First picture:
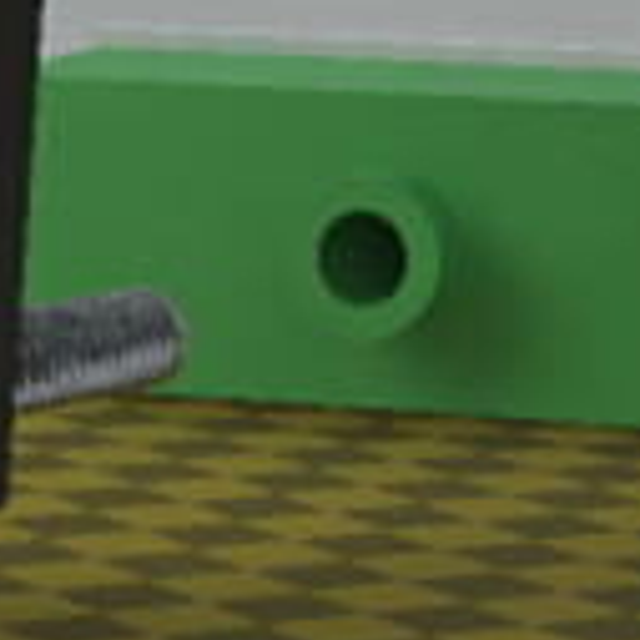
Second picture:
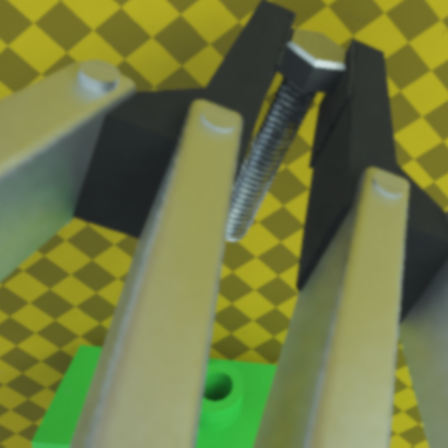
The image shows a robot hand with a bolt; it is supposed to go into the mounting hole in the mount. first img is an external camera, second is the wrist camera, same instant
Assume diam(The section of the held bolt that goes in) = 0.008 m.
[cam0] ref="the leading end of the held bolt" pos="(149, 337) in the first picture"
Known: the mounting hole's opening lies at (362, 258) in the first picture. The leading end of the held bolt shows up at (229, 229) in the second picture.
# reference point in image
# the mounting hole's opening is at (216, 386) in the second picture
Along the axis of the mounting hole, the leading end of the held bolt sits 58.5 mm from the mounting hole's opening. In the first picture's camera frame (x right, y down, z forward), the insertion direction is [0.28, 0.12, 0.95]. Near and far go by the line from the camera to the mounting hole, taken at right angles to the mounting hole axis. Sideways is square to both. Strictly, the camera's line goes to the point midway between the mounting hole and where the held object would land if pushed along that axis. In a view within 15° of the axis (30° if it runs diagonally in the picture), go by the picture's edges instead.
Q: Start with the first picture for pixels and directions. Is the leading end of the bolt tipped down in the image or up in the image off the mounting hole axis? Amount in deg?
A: down, 7 deg

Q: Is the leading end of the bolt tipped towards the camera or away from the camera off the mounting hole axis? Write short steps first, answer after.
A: Leading end at (149, 337)
10 mm back along its center line: (75, 351)
If it were straight, that would be at (106, 355)
The difference has a component of 29.7 px away from the camera
At about 12.07 px/mm, that's 29.7 / 12.07 = 2.5 mm
Its back end leans asin(2.5 / 10) = 14° that way, so its leading end points towards the camera
=> towards
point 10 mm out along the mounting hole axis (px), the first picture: (330, 271)
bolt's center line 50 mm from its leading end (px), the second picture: (315, 54)
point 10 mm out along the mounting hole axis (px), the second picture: (218, 362)
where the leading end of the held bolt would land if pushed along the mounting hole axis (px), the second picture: (216, 388)
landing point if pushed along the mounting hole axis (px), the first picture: (362, 249)
